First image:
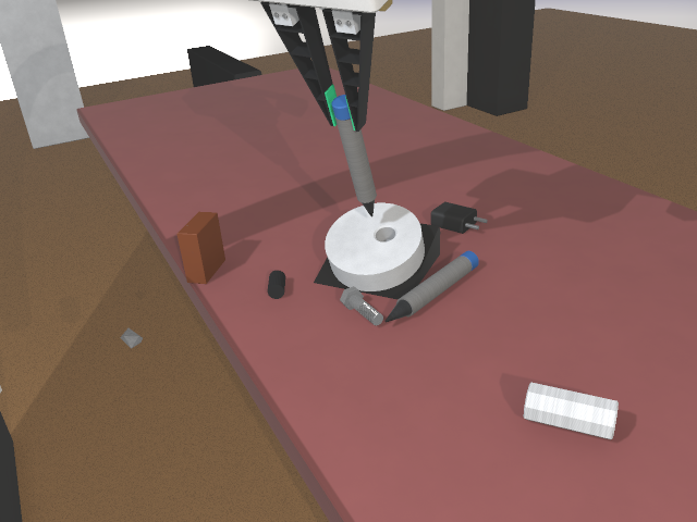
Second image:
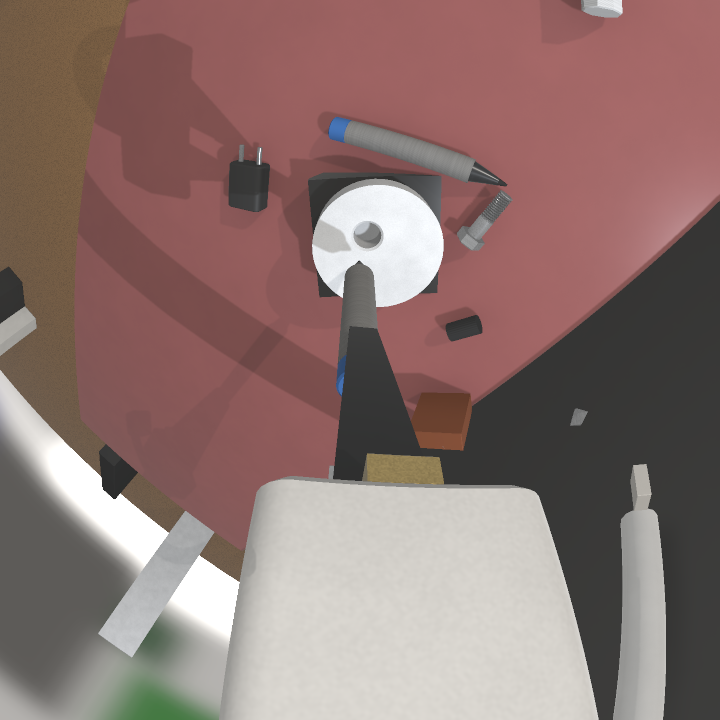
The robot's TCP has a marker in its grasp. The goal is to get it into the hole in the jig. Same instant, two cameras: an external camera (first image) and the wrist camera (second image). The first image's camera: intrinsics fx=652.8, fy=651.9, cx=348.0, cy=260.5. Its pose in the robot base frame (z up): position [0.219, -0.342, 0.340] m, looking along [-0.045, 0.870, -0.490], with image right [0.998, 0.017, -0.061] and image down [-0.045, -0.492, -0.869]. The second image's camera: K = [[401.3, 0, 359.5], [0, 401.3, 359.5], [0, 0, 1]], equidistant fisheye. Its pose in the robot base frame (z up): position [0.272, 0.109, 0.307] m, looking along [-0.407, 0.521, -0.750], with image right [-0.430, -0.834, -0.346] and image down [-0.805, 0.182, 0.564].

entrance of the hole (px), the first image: [385, 233]
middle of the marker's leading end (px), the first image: [371, 216]
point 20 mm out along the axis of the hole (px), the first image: [381, 219]
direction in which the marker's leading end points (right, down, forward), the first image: [0.21, 0.65, 0.73]
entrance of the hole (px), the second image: [367, 236]
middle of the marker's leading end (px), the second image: [359, 261]
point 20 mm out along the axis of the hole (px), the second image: [367, 245]
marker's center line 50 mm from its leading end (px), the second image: [359, 293]
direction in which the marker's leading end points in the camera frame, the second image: [0.00, -0.59, 0.81]
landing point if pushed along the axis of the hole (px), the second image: [359, 254]
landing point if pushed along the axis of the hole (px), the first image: [374, 226]

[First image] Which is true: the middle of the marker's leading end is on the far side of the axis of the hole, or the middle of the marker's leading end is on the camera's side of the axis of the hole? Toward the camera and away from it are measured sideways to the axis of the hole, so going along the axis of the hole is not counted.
far side

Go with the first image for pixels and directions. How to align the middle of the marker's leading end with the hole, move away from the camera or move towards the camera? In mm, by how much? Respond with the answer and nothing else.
towards, 12.7 mm
